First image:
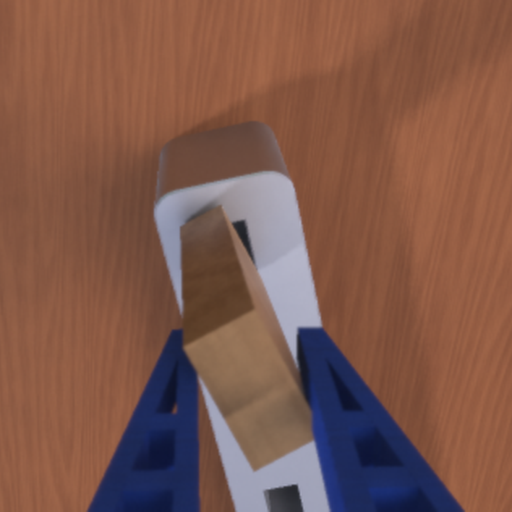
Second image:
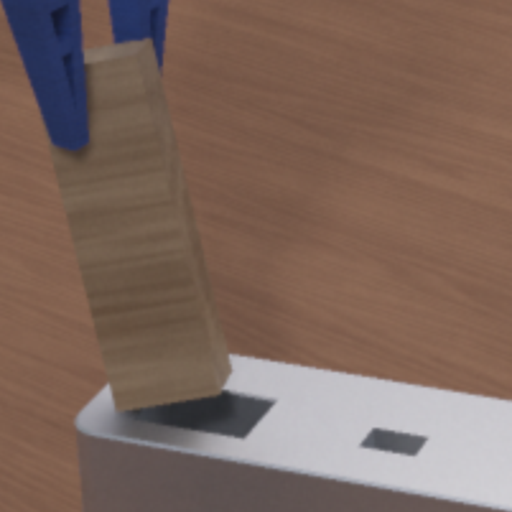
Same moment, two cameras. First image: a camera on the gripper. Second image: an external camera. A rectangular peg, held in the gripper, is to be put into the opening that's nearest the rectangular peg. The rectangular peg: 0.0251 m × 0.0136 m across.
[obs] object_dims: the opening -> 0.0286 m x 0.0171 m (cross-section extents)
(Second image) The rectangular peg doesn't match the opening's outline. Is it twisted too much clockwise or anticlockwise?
anticlockwise
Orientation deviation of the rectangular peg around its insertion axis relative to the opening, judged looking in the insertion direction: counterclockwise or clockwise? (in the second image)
counterclockwise
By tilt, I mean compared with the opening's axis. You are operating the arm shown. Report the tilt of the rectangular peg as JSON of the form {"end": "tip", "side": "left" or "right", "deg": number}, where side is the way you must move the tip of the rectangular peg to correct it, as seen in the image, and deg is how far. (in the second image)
{"end": "tip", "side": "left", "deg": 9}
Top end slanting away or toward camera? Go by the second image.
away
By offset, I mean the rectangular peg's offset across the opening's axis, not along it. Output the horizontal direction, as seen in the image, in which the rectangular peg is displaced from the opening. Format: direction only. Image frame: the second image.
left
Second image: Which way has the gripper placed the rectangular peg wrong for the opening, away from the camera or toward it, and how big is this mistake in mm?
Away from the camera, 3.7 mm.
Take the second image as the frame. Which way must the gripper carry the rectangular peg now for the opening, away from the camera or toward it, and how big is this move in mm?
Toward the camera, 3.7 mm.
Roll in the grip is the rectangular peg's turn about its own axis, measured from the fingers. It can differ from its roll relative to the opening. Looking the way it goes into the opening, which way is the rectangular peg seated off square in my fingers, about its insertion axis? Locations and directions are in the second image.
Counterclockwise
